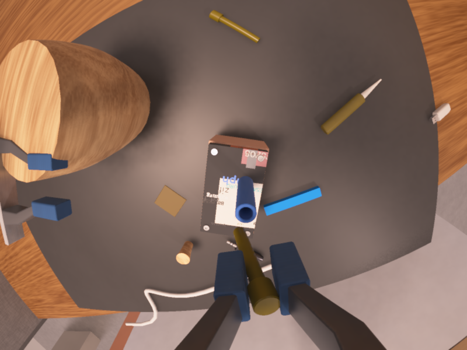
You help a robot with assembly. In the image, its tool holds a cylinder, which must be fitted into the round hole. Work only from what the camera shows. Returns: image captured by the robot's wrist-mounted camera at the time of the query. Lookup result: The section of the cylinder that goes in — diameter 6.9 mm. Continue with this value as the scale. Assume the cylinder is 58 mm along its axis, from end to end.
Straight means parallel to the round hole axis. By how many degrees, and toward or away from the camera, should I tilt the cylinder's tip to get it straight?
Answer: 2 degrees, toward the camera.
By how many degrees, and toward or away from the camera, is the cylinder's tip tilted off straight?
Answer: 2 degrees, away from the camera.
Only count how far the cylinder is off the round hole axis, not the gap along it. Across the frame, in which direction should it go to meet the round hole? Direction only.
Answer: right
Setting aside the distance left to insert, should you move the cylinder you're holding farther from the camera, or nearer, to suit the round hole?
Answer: Nearer
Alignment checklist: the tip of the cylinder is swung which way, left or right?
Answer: left
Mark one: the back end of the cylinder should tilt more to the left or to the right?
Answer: left
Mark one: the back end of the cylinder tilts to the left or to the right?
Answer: right
